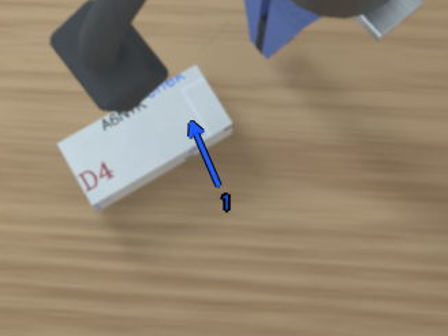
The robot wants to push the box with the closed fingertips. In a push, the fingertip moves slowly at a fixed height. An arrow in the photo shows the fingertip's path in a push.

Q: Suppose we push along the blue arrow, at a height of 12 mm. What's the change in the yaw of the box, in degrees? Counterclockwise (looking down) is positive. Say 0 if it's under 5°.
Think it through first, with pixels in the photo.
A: The push goes from (218, 184) to (191, 123).
In the photo, it goes mostly up.
The center of mass is at (146, 138).
The push's line passes right of the center of mass.
Pushing up, right of the center of mass, turns it counterclockwise.
Answer: 25
